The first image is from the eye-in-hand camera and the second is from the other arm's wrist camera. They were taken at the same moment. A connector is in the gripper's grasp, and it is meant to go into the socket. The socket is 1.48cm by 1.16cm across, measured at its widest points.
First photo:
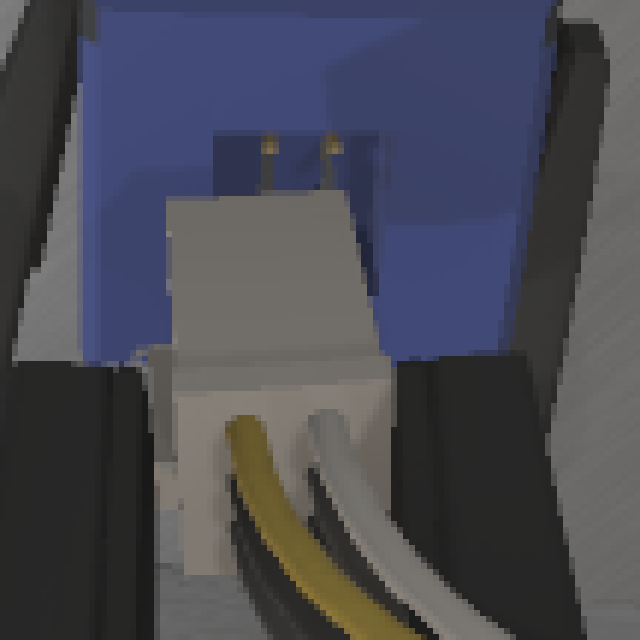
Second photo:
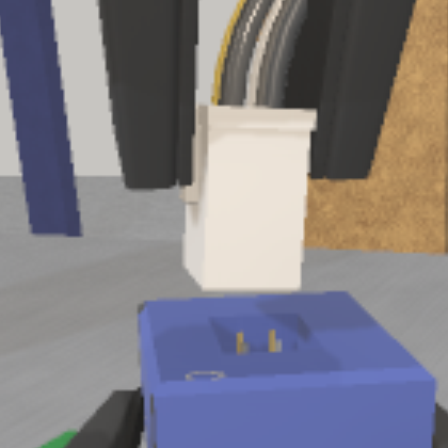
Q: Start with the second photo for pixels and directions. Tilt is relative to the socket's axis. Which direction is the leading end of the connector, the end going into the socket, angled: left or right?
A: left
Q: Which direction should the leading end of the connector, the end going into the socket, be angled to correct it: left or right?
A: right
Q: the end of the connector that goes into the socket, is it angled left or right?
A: left
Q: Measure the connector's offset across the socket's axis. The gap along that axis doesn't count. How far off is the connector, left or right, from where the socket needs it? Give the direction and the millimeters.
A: 3 mm left
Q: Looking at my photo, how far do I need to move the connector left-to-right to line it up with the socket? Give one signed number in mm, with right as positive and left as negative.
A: +3 mm
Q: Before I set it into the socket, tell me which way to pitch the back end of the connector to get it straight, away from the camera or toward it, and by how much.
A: Toward the camera by 3°
